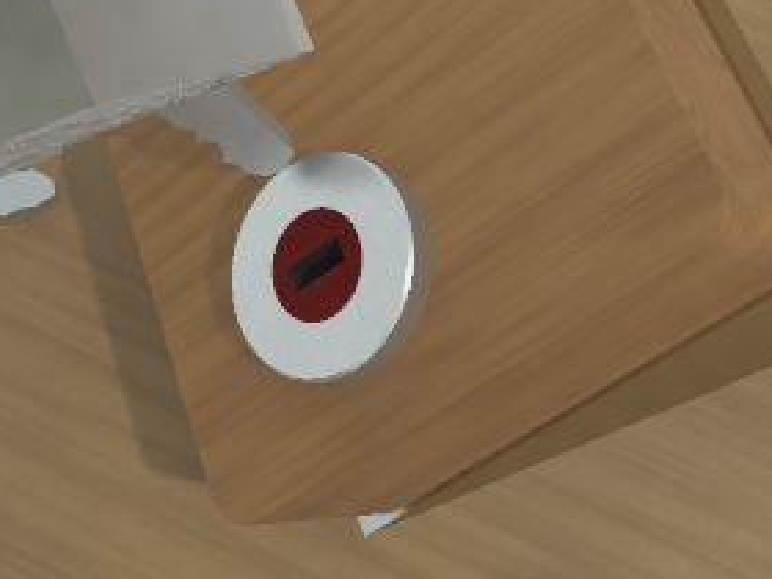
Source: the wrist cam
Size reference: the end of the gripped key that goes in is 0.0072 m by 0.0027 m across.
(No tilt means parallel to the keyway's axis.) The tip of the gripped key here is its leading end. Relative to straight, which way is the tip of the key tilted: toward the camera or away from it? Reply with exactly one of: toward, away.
away
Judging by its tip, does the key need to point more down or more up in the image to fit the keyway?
up
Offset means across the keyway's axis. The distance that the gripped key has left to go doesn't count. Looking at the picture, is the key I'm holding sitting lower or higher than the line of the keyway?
higher
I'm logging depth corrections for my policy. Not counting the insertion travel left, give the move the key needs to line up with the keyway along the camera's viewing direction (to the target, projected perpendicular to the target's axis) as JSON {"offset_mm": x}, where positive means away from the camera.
{"offset_mm": -7.8}
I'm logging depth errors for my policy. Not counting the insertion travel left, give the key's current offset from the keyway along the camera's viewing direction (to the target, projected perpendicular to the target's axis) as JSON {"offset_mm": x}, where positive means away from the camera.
{"offset_mm": 7.8}
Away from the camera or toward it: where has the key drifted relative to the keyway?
Away from it
